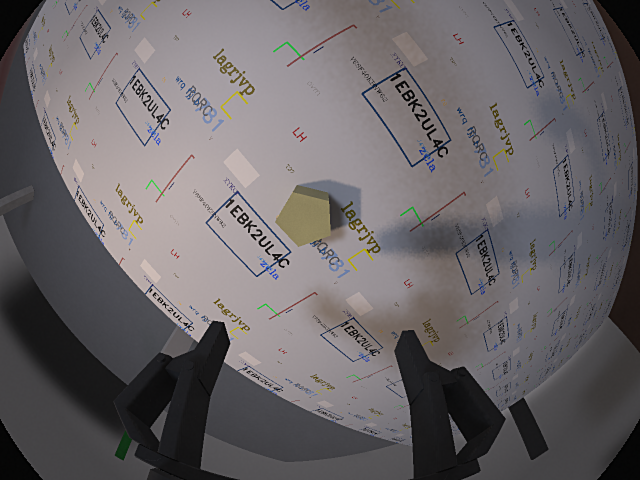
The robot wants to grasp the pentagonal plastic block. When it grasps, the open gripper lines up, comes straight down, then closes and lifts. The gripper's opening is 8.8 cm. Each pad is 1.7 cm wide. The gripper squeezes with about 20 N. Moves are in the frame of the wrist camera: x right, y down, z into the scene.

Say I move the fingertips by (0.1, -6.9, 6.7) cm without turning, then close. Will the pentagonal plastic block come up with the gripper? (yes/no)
yes
